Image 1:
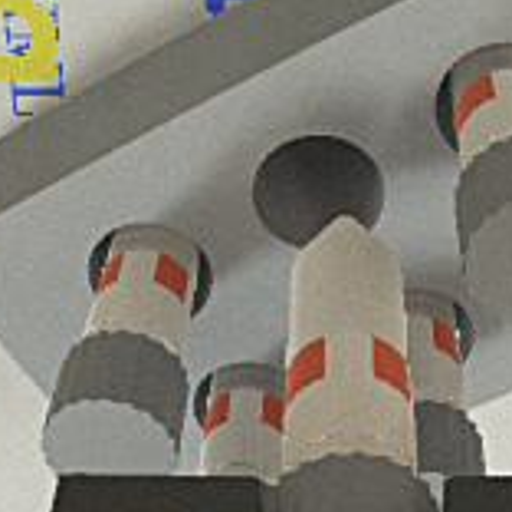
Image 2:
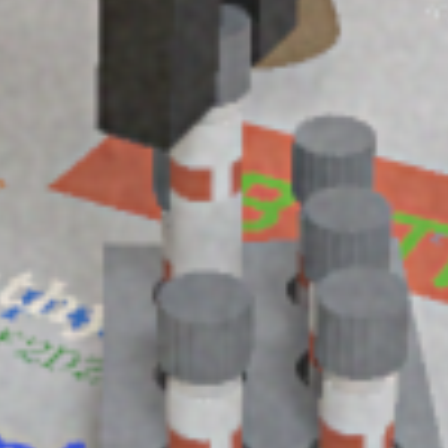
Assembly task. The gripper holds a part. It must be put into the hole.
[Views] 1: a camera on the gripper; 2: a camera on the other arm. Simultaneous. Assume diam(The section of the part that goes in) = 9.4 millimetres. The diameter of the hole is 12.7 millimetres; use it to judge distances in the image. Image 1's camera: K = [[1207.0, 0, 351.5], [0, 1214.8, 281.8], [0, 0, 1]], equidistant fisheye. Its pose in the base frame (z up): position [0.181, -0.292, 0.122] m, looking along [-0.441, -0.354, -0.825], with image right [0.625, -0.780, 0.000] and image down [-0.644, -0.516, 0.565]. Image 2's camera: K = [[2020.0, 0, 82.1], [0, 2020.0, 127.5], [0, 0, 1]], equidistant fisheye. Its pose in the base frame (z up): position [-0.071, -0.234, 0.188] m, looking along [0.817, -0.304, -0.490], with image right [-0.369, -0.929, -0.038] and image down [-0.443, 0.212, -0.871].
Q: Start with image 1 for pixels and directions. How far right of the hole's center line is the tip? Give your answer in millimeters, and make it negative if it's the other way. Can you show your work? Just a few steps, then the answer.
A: Tip at (345, 227), hole at (318, 194)
Gap along the axis ≈ 6.0 mm
Pushed straight in, it lands at (345, 193)
Its miss has a component of 26.9 px right
Scale that way ≈ 10.52 px/mm
Offset = 26.9 / 10.52 = 2.6 mm
=> 2.6
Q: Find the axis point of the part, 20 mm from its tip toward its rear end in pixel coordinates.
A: (347, 361)
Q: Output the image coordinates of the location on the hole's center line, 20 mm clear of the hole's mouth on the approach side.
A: (312, 319)
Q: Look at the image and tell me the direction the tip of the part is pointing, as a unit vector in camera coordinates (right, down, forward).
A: [-0.01, -0.55, 0.83]
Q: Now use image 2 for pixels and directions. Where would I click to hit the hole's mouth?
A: (200, 372)
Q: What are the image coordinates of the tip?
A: (208, 327)
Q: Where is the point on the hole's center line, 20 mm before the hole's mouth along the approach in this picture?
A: (199, 250)
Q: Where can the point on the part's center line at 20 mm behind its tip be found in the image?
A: (206, 201)
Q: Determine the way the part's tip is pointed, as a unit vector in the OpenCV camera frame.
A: [0.04, 0.88, 0.47]
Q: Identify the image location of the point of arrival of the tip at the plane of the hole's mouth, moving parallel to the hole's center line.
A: (208, 362)
